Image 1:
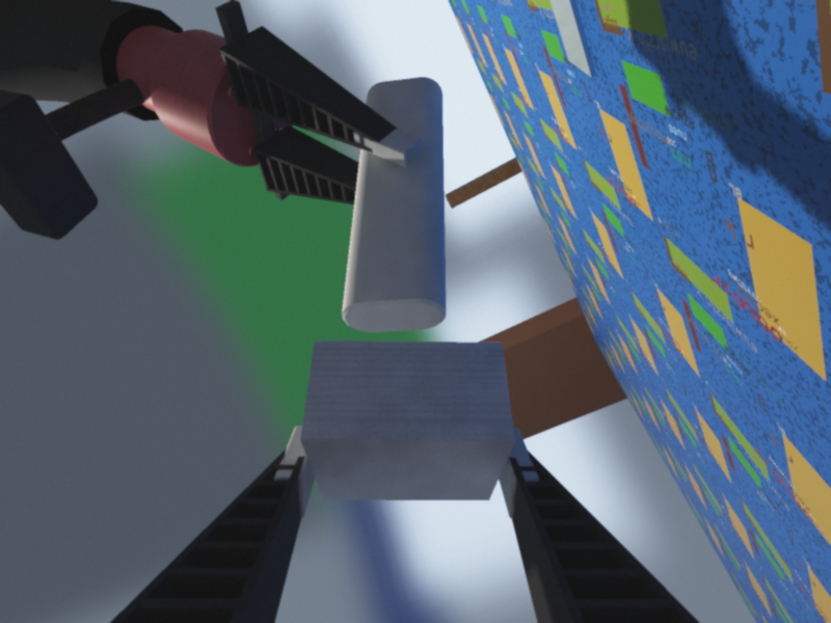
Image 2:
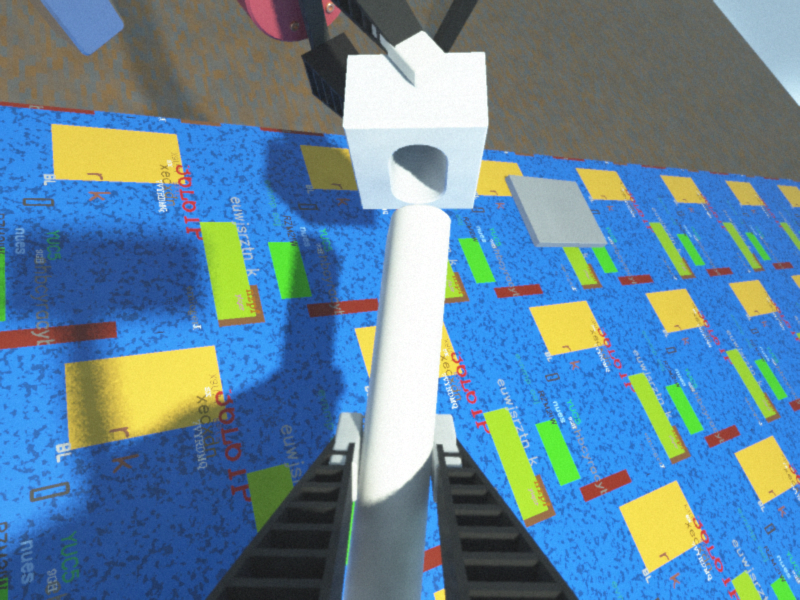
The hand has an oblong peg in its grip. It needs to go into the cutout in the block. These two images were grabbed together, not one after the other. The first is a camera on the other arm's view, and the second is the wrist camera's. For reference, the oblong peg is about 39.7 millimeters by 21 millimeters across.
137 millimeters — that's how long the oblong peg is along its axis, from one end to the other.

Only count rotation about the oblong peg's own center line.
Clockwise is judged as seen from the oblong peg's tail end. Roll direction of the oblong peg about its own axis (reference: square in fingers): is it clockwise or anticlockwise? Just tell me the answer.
Clockwise
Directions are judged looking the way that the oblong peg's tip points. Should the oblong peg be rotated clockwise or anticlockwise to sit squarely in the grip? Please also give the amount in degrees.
6° anticlockwise
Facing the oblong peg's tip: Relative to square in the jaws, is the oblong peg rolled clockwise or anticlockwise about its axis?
Anticlockwise
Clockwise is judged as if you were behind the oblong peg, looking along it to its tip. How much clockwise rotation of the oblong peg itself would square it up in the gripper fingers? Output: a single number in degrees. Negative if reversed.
-6
